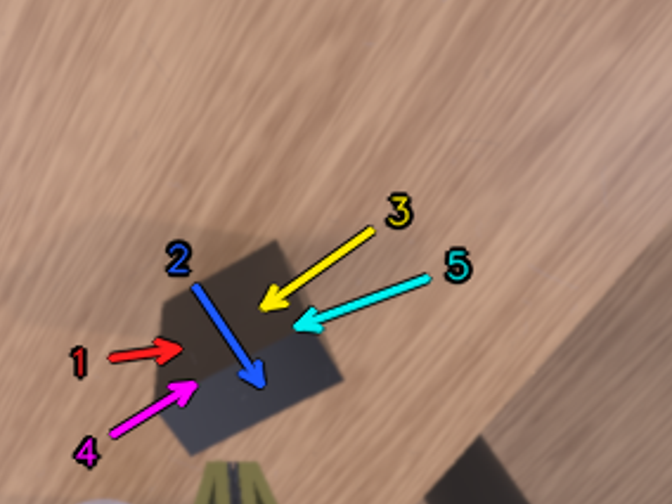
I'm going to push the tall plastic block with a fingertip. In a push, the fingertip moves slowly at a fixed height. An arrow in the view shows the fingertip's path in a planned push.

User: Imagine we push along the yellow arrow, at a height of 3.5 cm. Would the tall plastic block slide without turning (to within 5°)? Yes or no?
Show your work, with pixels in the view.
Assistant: The push goes from (371, 230) to (264, 306).
In the view, it goes mostly left.
The center of mass is at (238, 335). Projected to the push's height, it's at (236, 325).
The push's line passes through the center of mass.
Pushing left, through the center of mass, slides it with almost no turn.
Answer: Yes
